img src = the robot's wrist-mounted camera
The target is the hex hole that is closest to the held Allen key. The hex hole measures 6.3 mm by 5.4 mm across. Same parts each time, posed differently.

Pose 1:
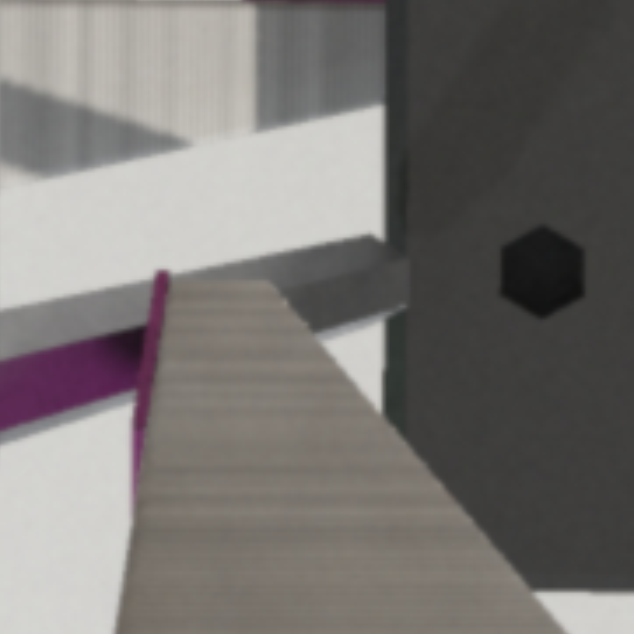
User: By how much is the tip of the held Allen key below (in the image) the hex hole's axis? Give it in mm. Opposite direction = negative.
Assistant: 0.3
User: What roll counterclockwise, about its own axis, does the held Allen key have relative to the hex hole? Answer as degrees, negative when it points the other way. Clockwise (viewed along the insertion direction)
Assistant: 0.0
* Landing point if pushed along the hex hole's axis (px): (373, 275)
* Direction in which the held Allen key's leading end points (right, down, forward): [0.33, -0.03, 0.94]

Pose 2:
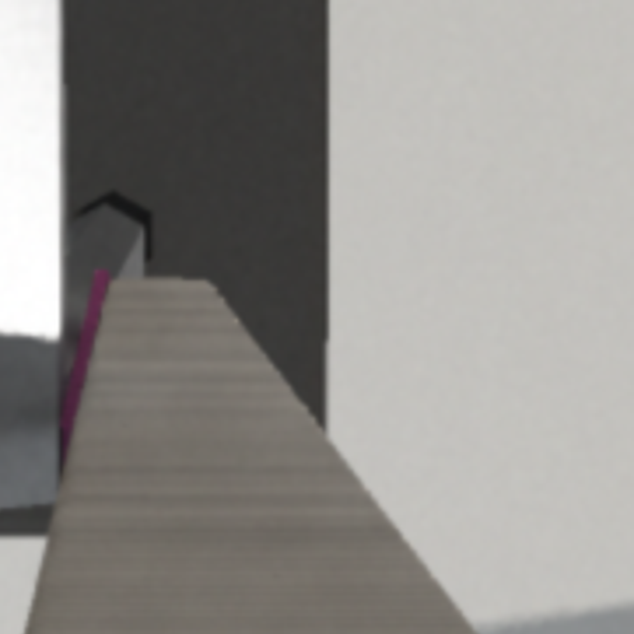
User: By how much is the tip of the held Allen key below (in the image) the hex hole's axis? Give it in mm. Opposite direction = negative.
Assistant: 0.0
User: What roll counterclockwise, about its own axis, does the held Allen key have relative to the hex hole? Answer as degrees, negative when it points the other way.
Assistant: 0.0
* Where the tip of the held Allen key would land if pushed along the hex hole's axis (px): (113, 235)
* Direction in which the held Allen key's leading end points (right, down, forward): [0.00, -0.07, 1.00]

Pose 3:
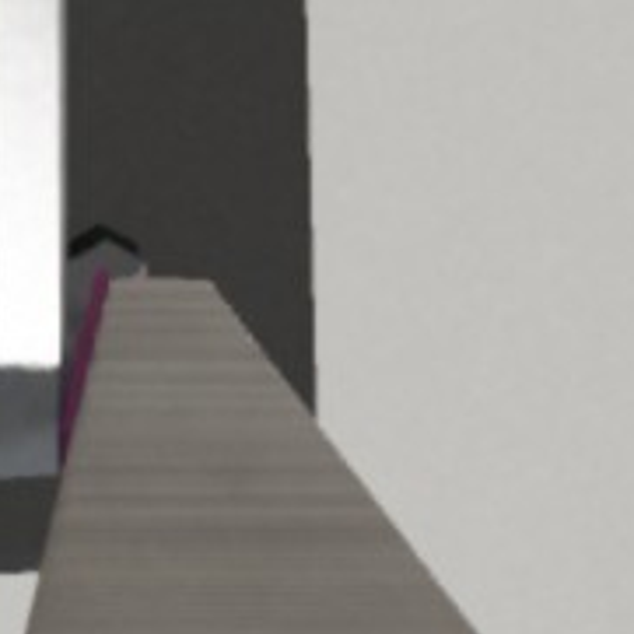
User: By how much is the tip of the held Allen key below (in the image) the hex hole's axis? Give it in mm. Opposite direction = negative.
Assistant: 0.5
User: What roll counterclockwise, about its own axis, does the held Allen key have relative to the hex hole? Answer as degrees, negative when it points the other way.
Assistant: -1.7
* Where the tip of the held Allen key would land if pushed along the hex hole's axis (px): (117, 274)
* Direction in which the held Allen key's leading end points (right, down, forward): [0.00, -0.01, 1.00]

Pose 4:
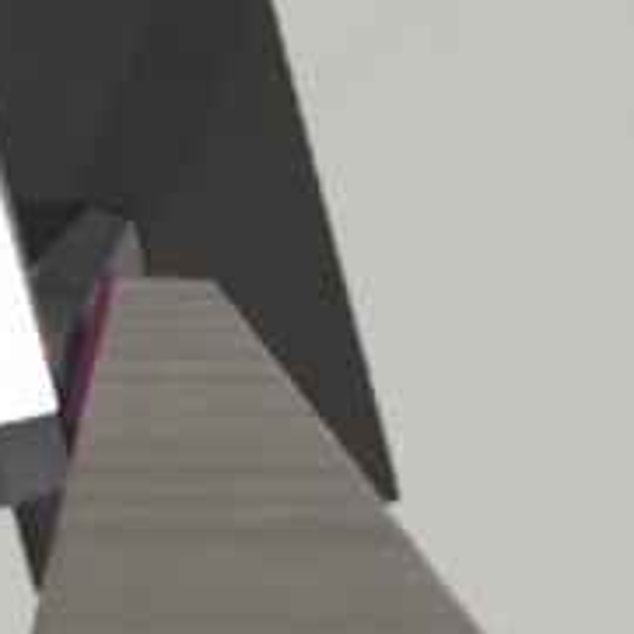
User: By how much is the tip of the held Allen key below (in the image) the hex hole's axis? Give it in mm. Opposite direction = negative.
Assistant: 0.0
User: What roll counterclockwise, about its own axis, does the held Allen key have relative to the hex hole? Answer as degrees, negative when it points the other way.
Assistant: 0.0
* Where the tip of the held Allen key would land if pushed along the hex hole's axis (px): (100, 249)
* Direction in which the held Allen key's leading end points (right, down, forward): [-0.01, -0.07, 1.00]

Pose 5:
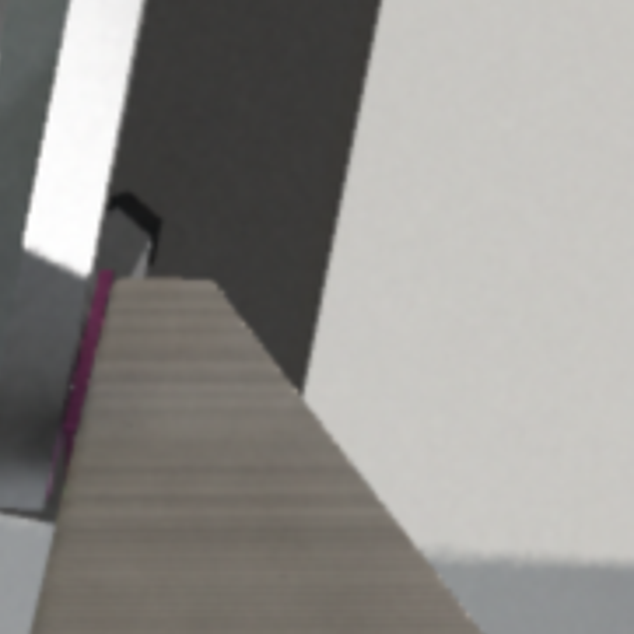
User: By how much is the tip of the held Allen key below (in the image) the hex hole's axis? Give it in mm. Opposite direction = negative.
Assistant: 0.0
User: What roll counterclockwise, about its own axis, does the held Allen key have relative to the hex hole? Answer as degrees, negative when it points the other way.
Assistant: 0.0
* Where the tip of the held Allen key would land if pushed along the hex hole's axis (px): (119, 233)
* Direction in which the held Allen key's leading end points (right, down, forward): [0.00, -0.06, 1.00]

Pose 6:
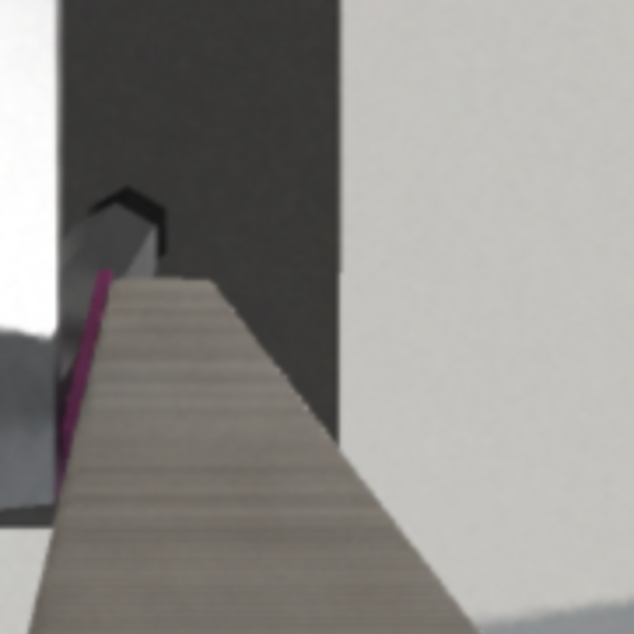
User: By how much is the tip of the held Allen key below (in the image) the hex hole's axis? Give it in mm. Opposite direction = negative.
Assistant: 0.0
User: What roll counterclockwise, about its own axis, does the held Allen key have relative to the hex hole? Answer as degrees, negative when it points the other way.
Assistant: 0.0
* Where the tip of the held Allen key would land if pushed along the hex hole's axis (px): (127, 231)
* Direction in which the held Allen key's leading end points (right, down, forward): [0.01, -0.07, 1.00]

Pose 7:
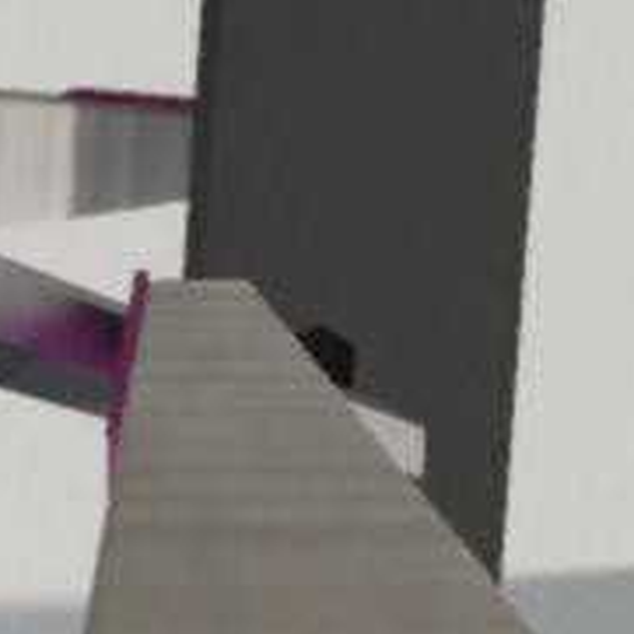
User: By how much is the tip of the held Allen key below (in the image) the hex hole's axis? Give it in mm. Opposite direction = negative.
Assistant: 1.6
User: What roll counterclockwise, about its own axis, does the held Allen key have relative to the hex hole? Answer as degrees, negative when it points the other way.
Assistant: 3.7
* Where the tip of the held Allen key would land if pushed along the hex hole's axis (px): (373, 386)
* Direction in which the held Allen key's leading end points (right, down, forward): [0.39, 0.23, 0.89]

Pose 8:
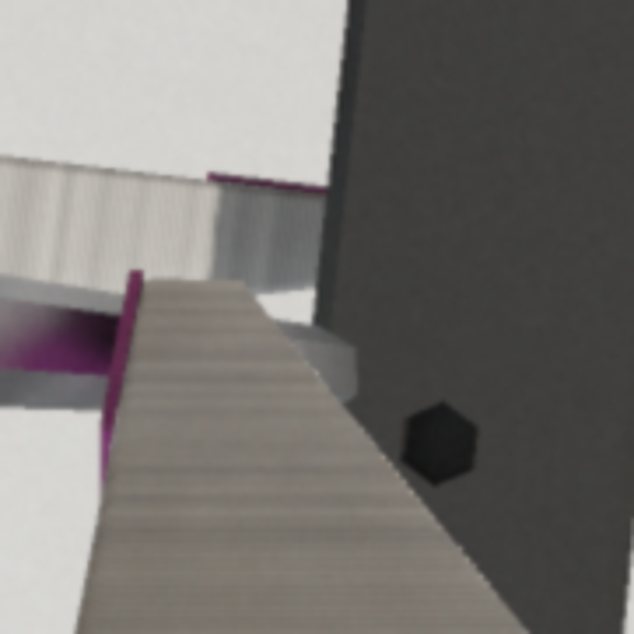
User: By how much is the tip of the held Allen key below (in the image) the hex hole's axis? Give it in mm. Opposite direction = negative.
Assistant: -6.1
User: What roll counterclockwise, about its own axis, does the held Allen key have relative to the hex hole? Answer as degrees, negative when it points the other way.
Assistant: 8.5
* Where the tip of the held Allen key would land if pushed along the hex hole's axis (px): (347, 359)
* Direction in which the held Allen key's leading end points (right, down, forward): [0.28, 0.12, 0.95]
